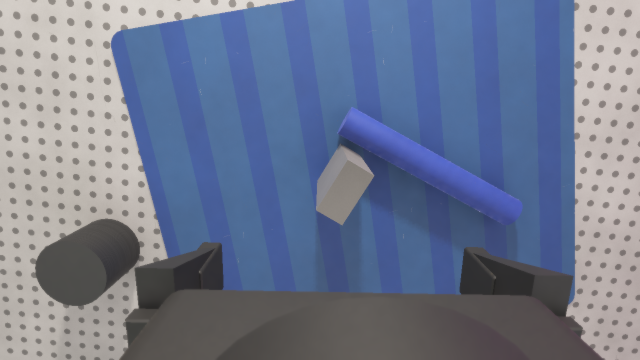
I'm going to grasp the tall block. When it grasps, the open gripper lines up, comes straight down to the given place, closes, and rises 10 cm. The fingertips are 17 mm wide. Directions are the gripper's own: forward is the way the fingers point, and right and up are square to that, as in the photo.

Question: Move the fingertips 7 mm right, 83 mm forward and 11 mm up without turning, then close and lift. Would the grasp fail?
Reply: Yes

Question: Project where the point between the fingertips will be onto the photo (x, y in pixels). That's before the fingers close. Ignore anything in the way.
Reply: (346, 191)
